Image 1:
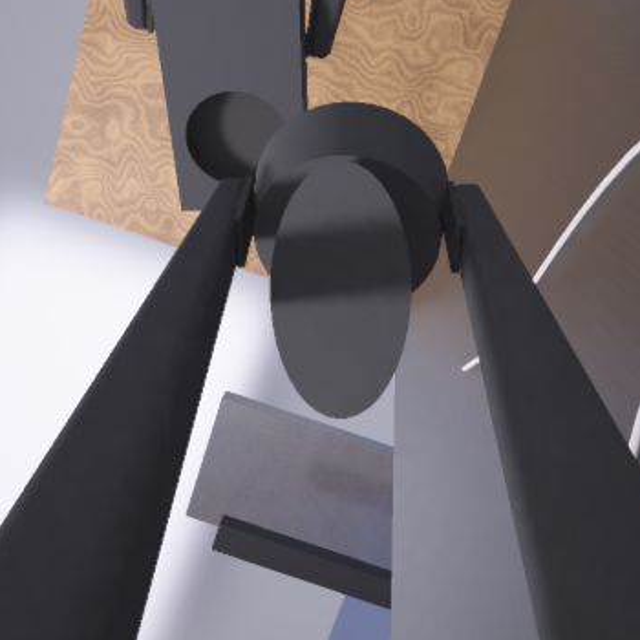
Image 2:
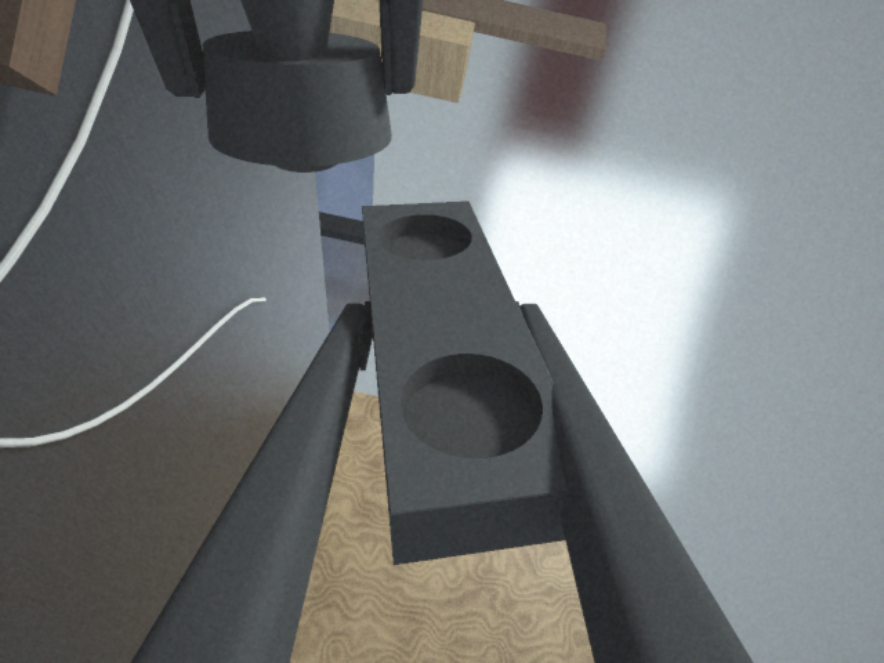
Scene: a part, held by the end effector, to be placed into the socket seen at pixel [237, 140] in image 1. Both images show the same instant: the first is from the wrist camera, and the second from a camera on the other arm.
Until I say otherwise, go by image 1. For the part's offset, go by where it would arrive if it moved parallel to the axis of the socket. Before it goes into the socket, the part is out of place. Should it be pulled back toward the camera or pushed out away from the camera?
Pushed out
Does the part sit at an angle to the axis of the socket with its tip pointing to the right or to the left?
Right
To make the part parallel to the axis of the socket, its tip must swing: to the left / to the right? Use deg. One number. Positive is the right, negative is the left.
-2
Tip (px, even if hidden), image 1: [353, 178]
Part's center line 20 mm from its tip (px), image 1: [348, 224]
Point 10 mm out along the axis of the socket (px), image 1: [231, 157]
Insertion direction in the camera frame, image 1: [0.01, -0.53, 0.85]
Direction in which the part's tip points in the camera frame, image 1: [0.05, -0.53, 0.85]
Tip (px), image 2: [306, 160]
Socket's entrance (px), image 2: [425, 235]
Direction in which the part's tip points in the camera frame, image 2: [-0.06, 0.78, 0.62]
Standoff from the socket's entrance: 24.5 mm
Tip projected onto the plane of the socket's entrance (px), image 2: [318, 246]
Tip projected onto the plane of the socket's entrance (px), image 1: [353, 133]
